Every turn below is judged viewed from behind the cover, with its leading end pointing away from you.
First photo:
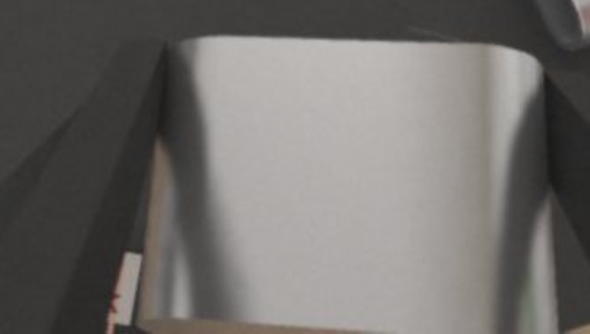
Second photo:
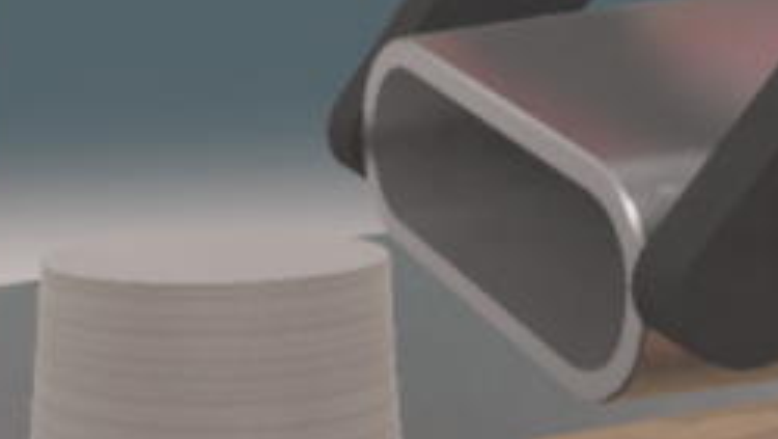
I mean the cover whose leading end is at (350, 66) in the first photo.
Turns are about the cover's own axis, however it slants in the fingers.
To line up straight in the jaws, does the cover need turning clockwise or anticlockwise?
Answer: clockwise
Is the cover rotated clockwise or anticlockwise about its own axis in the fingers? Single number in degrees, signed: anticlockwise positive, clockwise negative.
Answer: 7
